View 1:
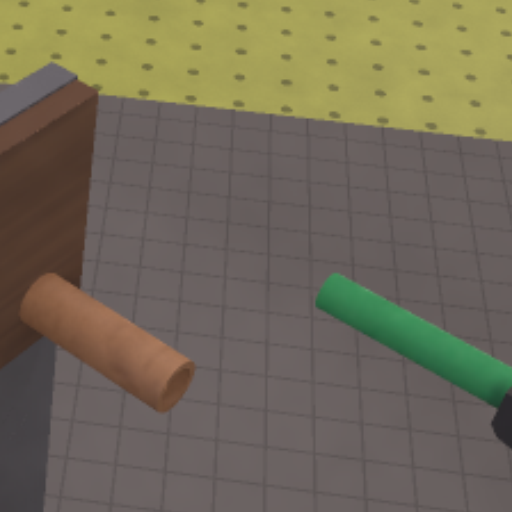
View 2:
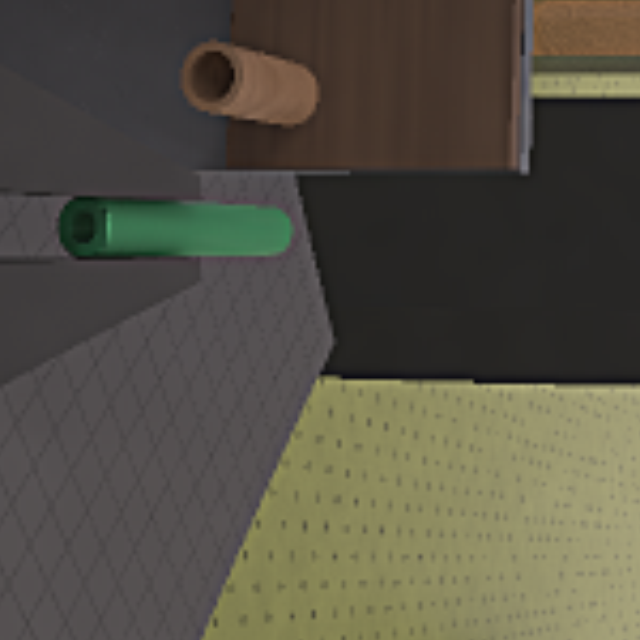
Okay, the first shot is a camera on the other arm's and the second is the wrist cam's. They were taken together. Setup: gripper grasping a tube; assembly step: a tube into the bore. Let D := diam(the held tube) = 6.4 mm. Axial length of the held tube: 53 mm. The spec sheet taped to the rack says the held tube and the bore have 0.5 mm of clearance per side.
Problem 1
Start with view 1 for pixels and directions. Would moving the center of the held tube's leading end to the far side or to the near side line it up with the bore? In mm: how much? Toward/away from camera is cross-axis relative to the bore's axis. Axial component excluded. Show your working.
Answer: View 1: tip at (326, 290), bore at (176, 387)
View 2: tip at (270, 230), bore at (211, 76)
Let g be the gap along the axis, d the offset away from view 1's camera, and s the offset downward in view 1
s ≈ -26.2 mm
In view 1 it looks 11.5 mm out along the axis: 0.94 g + 0.34 d + 0.02 s = 11.5
In view 2 it looks 18.3 mm across the axis (down is positive): 0.82 d - 0.58 s = 18.3
Solving: g = 11.4 mm, d = 3.8 mm
Answer: near side, 3.8 mm

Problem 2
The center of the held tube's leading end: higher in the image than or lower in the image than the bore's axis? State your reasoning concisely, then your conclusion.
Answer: Tip at (326, 290), bore at (176, 387)
Gap along the axis ≈ 11.4 mm
Pushed straight in, it lands at (268, 256)
Its miss has a component of 159.4 px toward the top of the picture
Scale that way ≈ 6.08 px/mm
Offset = 159.4 / 6.08 = 26.2 mm
Answer: higher
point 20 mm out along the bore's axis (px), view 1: (277, 453)
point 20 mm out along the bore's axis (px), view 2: (149, 62)
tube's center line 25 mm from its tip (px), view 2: (194, 229)
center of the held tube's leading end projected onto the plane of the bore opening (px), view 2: (301, 231)

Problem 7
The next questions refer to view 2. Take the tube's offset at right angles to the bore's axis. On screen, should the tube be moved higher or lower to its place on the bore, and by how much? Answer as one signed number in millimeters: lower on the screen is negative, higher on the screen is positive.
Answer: +20.1 mm

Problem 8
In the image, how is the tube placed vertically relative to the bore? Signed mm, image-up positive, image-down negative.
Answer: -20.1 mm

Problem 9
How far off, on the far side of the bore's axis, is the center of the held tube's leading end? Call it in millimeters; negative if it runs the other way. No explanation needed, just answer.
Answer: -17.3
